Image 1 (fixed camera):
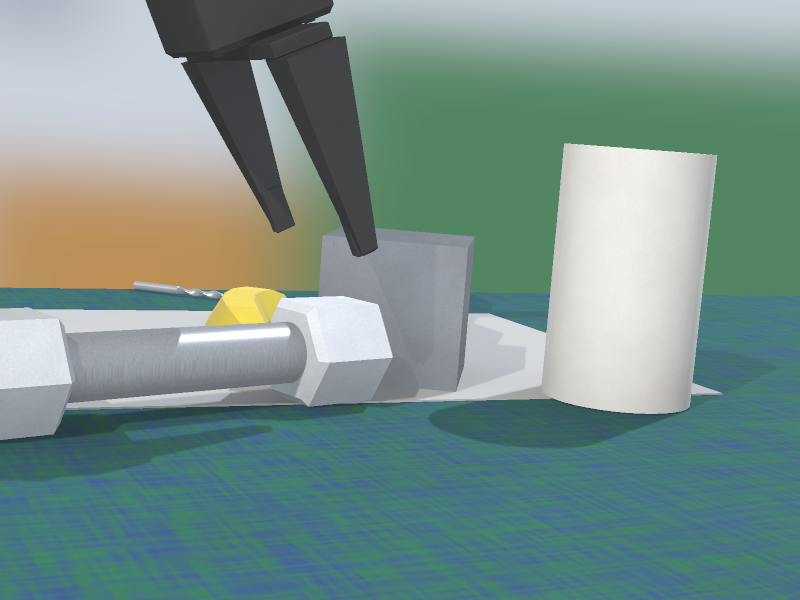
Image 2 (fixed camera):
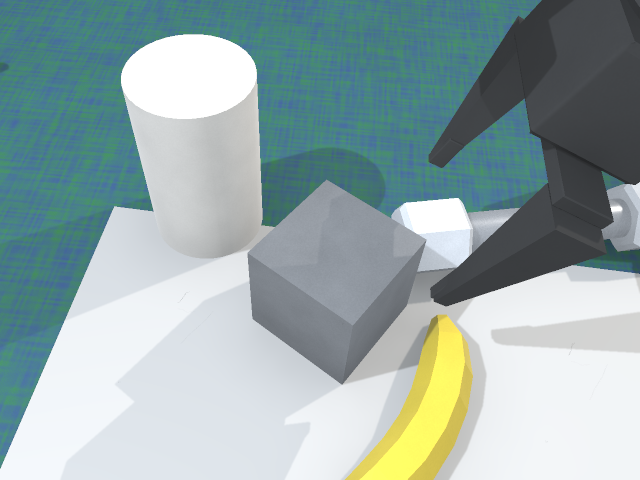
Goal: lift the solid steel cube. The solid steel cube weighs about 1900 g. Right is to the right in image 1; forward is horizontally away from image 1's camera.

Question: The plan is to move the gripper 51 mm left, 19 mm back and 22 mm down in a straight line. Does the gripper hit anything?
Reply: No
